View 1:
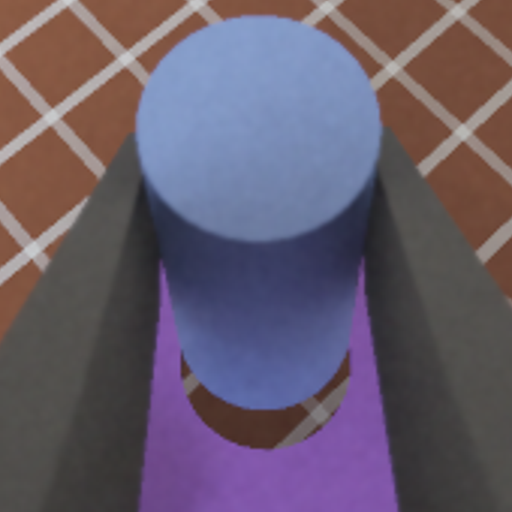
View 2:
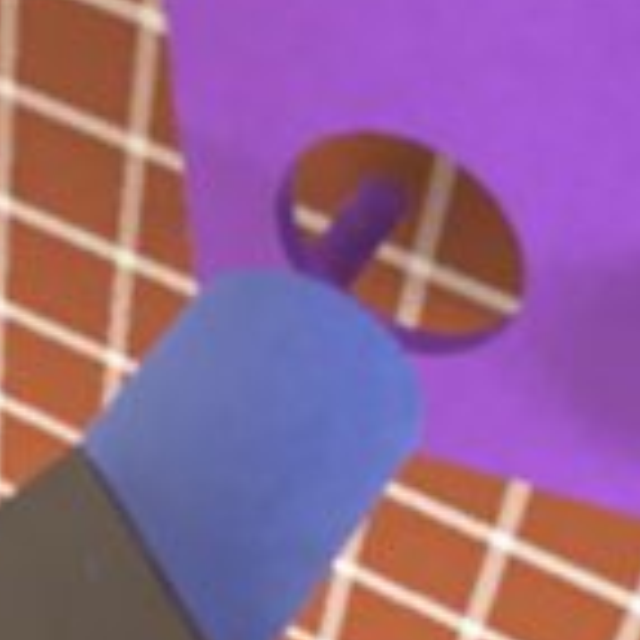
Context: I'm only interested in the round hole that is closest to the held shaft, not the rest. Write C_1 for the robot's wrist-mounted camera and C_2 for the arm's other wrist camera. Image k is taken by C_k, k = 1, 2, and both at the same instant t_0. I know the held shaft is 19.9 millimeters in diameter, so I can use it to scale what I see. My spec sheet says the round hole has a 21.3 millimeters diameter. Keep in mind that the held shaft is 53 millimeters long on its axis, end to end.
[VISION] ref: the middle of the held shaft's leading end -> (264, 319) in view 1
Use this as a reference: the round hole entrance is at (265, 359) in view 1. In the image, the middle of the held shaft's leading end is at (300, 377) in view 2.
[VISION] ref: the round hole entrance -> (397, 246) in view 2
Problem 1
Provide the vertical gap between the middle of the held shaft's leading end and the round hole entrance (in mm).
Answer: 16
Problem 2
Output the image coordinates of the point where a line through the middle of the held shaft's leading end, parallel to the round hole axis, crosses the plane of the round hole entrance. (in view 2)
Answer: (398, 247)
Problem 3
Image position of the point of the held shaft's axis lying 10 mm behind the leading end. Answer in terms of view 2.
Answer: (236, 462)
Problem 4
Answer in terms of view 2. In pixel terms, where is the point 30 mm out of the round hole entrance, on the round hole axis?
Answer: (210, 494)
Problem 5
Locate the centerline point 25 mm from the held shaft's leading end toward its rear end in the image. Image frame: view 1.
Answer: (261, 242)
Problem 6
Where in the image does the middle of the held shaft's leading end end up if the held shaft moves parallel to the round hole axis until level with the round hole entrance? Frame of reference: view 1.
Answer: (264, 359)
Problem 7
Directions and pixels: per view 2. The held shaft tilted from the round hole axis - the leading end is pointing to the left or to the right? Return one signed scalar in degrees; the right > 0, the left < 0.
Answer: -0.1
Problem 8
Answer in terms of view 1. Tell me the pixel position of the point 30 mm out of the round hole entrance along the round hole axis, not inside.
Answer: (263, 279)
